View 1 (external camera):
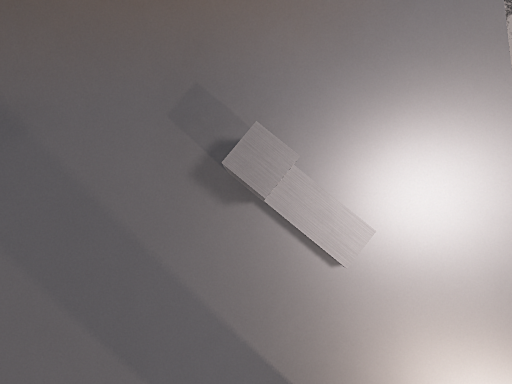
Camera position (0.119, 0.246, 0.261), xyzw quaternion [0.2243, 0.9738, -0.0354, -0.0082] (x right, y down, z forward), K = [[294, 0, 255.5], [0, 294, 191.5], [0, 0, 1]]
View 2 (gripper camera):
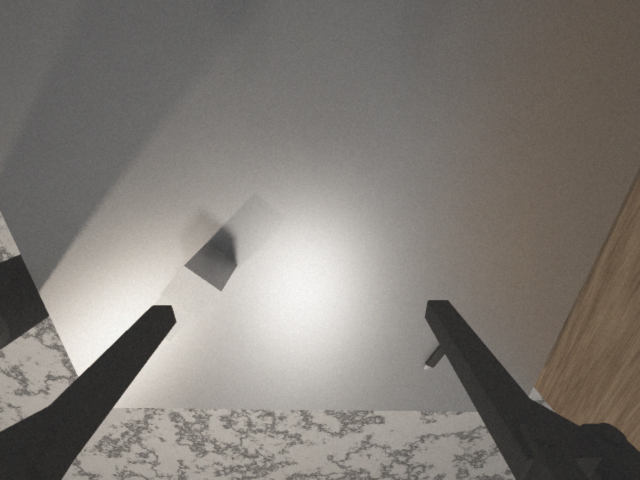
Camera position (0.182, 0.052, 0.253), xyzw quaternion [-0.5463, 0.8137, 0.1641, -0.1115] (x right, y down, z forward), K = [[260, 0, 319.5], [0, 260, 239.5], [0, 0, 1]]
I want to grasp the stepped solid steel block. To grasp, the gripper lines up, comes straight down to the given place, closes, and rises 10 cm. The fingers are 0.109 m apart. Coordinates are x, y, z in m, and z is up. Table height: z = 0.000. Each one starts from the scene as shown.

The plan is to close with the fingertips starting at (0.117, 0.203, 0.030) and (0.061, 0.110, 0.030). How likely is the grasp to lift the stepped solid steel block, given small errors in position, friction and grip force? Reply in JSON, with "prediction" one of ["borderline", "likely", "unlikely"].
{"prediction": "unlikely"}

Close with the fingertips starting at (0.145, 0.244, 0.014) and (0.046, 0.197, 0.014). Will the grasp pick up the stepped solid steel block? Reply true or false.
true
